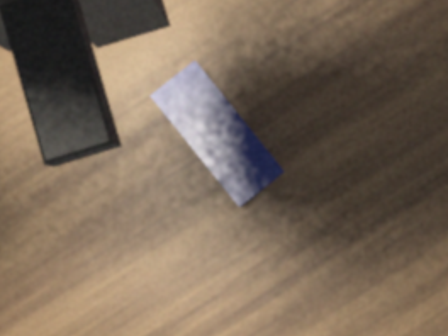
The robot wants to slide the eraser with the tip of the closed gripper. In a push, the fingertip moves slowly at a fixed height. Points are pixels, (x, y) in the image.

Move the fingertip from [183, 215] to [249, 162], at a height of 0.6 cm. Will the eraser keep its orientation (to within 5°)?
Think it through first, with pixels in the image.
In the image, it goes mostly right.
The center of mass is at [218, 134].
The push's line passes below the center of mass.
Pushing right, below the center of mass, turns it counterclockwise.
Answer: No.
